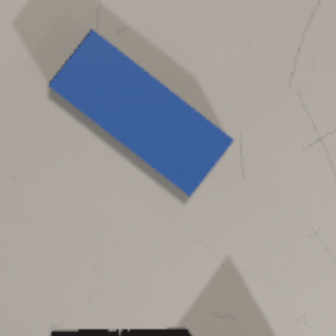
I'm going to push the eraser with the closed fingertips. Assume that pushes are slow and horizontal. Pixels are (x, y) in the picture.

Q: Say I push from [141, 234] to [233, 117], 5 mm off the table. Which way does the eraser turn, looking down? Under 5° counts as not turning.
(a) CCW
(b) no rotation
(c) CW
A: a
